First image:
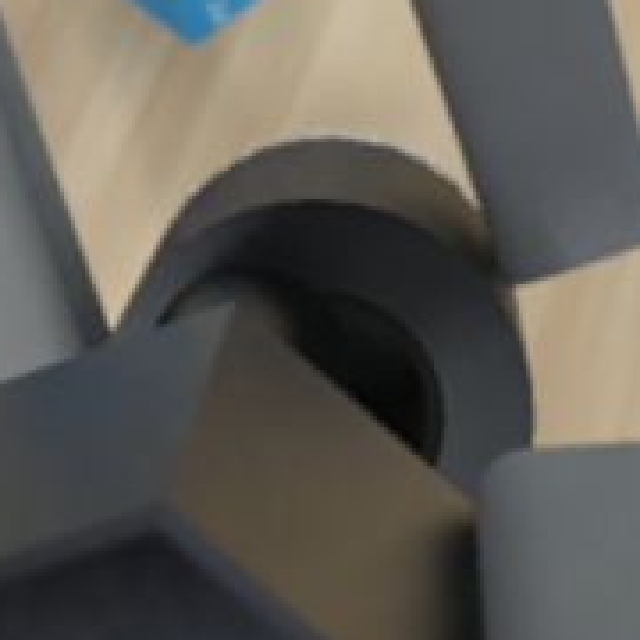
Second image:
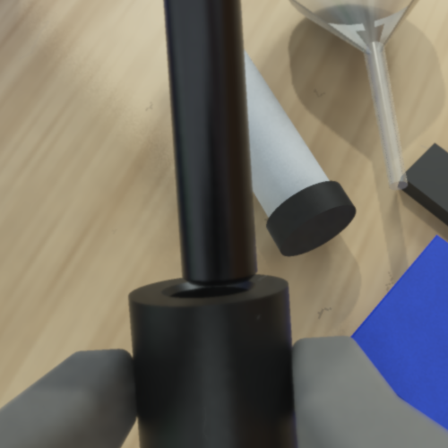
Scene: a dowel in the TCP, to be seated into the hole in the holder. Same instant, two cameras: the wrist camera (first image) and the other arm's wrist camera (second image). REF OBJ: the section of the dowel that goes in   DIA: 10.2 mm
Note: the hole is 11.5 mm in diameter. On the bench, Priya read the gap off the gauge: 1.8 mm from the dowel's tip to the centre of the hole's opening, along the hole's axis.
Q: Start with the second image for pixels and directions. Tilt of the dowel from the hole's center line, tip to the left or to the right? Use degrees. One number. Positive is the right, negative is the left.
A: -0.2

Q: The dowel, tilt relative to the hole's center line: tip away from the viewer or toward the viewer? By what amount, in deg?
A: 0.1 degrees away

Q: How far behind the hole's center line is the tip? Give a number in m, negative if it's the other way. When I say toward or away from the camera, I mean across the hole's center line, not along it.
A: -0.0042

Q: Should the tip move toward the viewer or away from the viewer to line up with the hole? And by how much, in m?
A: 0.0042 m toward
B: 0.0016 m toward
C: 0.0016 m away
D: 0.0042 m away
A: D
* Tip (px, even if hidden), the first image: (249, 364)
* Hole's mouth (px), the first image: (314, 418)
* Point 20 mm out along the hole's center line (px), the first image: (298, 521)
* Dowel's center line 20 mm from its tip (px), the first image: (221, 460)
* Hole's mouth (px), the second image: (208, 288)
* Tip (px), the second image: (220, 279)
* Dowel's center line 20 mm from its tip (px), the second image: (210, 131)
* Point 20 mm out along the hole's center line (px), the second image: (199, 145)
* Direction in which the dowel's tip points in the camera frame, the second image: [0.06, 1.00, 0.07]
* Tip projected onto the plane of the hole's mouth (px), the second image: (221, 293)
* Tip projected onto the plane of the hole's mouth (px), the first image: (251, 356)

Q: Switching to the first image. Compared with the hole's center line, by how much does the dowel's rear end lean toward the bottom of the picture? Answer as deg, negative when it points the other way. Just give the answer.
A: 0.0
